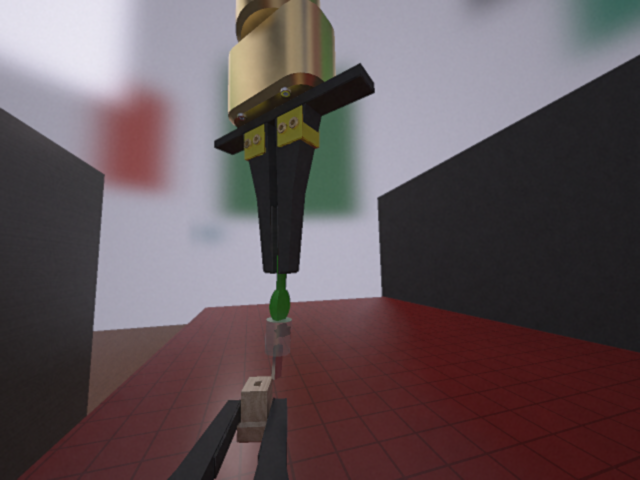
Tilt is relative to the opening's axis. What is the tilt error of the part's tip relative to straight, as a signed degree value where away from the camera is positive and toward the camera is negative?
+1.9°
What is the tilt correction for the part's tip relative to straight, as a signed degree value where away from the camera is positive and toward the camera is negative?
-1.9°
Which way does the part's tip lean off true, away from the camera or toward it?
Away
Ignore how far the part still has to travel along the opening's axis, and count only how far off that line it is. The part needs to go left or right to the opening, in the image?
Left
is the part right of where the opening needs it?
yes
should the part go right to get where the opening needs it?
no
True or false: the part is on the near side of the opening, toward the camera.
True
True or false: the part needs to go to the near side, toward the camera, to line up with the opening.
False
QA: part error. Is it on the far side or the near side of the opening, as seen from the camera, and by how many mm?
Near side, 2.7 mm
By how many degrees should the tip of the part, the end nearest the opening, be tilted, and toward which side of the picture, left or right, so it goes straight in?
3.4° to the right
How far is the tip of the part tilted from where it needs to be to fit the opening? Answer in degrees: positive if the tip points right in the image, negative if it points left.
-3.4°
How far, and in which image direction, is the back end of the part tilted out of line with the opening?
3.4° to the right
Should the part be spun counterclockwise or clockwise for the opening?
Counterclockwise
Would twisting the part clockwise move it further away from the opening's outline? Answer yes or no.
Yes
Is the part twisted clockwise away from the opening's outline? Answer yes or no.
Yes
